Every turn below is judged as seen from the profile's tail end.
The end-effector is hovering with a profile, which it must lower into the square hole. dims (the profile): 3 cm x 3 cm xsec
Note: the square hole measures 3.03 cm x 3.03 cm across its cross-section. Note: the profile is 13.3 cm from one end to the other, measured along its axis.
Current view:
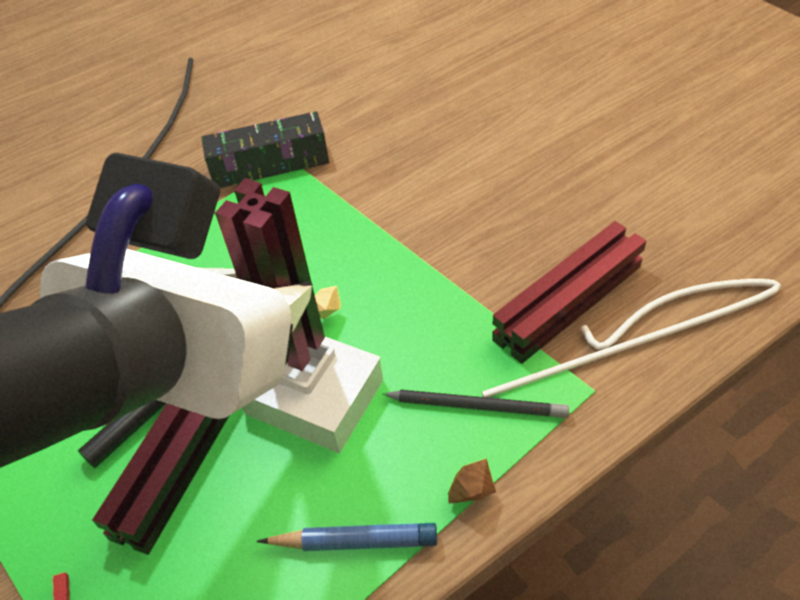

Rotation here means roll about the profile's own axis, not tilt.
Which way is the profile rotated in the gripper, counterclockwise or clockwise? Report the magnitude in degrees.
Clockwise, 5°
